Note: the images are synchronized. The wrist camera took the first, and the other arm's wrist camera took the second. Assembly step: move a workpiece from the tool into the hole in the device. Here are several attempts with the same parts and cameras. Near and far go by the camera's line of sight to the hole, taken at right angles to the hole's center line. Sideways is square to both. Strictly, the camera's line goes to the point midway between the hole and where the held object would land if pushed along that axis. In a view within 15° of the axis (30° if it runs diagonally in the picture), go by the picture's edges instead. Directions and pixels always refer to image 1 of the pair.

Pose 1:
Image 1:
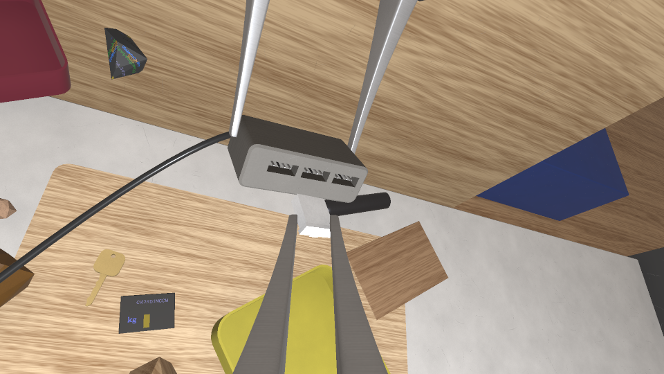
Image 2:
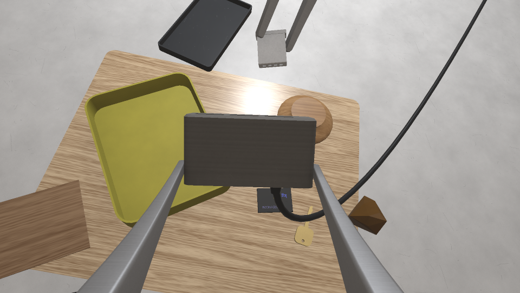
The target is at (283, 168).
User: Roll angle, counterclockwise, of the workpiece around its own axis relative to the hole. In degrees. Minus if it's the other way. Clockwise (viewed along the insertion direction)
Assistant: -6
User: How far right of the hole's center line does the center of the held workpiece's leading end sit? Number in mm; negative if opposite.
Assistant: 3.2
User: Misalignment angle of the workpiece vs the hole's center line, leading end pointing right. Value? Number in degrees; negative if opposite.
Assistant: 8
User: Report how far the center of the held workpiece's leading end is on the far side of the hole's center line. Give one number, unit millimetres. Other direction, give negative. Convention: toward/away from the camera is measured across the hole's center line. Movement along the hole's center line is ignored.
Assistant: 3.2
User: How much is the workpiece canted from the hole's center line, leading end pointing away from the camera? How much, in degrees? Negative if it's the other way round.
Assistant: -15
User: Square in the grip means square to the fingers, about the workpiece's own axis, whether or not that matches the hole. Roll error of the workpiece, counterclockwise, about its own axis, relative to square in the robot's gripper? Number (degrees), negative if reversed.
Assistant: -33

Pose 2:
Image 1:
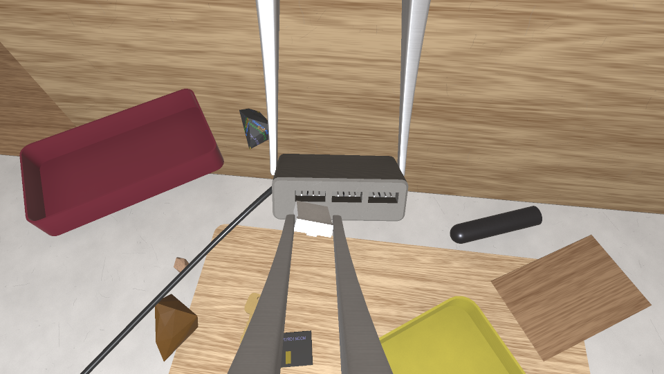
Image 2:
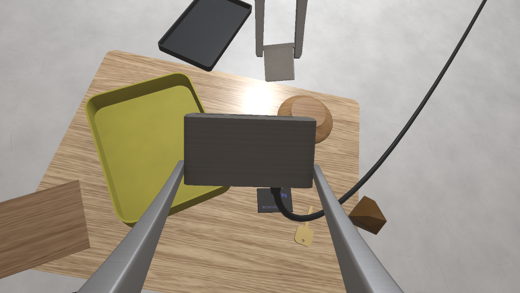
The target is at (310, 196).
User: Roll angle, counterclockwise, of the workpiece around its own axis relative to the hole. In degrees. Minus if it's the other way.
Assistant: -14
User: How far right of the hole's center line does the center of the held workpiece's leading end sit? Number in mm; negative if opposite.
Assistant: 0.4
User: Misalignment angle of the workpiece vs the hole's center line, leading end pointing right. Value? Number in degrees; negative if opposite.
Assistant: -6
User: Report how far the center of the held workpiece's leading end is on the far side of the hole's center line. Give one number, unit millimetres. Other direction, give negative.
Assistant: -2.8
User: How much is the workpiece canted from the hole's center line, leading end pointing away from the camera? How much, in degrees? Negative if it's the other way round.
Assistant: 0
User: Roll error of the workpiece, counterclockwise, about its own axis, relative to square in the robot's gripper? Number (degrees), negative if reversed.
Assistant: -14

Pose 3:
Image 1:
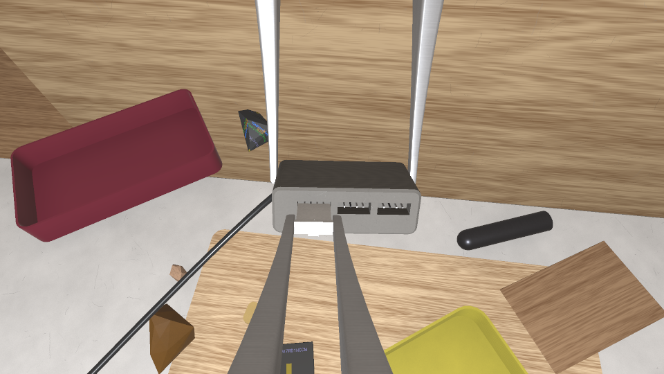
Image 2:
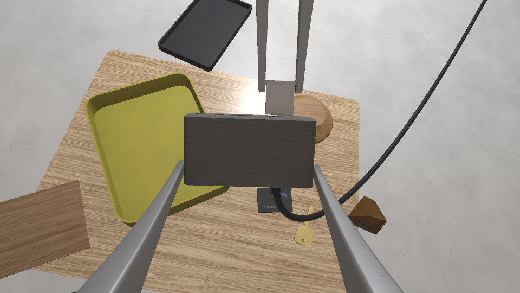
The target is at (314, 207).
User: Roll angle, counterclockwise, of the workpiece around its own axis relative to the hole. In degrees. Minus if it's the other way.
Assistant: 0
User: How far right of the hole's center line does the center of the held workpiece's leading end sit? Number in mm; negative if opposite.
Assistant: 0.0
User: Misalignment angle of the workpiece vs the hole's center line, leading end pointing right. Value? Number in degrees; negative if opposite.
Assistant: 0
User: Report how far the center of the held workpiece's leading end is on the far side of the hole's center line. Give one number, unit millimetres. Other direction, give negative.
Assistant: 0.0
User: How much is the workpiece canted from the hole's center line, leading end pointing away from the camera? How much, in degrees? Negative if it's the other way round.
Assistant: 0
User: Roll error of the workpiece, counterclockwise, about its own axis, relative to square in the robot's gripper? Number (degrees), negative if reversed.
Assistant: 0

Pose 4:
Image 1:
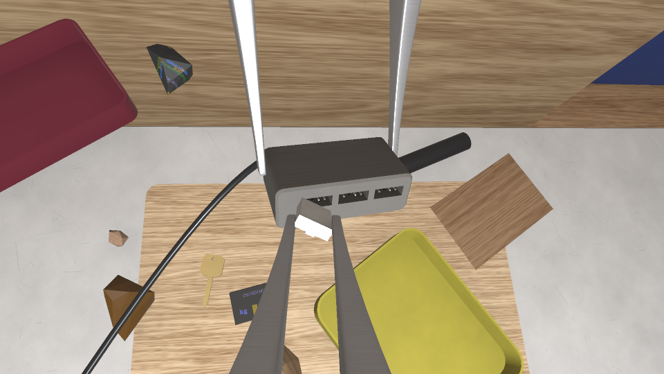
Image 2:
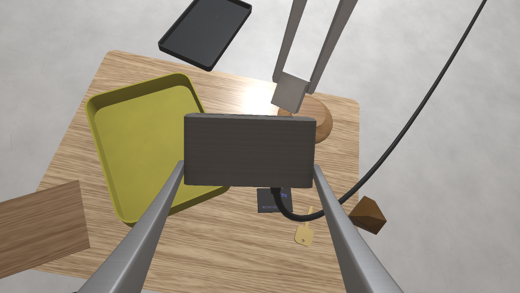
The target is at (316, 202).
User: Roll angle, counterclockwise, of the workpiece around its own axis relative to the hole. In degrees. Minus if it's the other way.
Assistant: -27
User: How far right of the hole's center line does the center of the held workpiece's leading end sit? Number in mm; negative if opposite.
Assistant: -2.3
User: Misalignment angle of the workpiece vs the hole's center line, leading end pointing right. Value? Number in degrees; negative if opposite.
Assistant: 10
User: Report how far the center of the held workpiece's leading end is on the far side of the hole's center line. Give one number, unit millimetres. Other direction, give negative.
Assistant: -1.4
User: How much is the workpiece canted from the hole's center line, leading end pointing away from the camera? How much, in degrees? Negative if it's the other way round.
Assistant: 18
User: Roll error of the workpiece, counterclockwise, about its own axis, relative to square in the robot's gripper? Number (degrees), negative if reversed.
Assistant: -27

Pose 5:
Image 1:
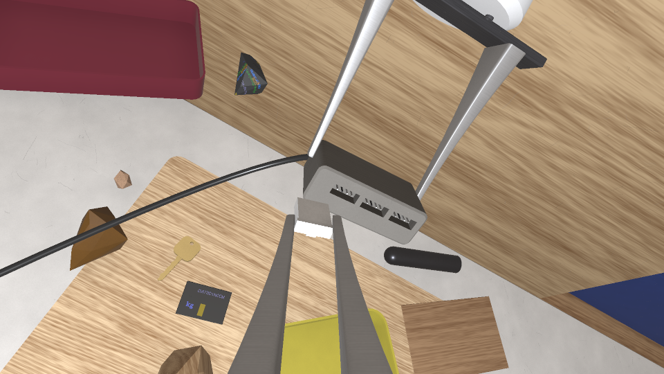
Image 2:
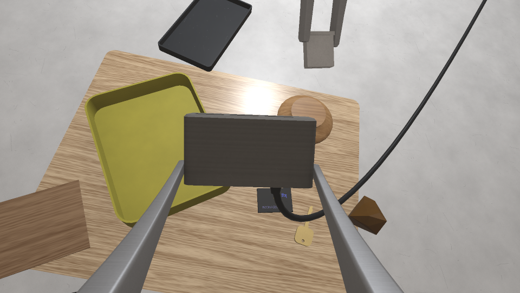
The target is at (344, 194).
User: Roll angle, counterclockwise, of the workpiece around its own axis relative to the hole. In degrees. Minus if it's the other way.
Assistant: 10
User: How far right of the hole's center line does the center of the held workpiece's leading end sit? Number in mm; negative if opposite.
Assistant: -17.2
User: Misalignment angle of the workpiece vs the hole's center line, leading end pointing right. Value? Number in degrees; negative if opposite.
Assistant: -3
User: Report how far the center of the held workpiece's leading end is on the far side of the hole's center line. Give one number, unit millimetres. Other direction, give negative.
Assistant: -11.1
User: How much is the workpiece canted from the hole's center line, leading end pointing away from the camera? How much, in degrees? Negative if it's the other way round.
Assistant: -5
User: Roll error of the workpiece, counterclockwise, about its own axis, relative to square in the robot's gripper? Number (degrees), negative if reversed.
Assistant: -17

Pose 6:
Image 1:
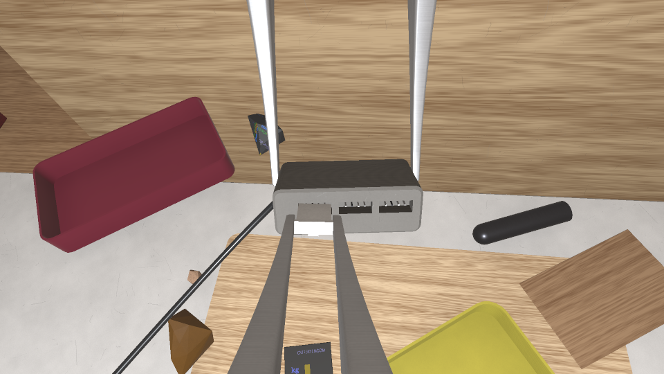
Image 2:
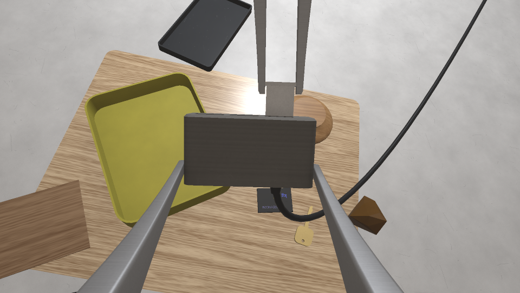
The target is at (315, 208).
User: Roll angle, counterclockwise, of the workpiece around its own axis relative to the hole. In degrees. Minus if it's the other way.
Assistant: -4
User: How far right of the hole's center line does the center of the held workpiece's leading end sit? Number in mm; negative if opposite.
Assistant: -0.1
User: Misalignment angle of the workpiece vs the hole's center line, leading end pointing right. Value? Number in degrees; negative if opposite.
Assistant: 0
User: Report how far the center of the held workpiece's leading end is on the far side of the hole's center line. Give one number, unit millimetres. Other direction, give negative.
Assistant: -0.1
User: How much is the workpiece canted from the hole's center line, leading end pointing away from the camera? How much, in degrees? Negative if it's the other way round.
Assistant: 1
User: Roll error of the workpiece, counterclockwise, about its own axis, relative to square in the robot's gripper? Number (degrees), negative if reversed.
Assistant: 0
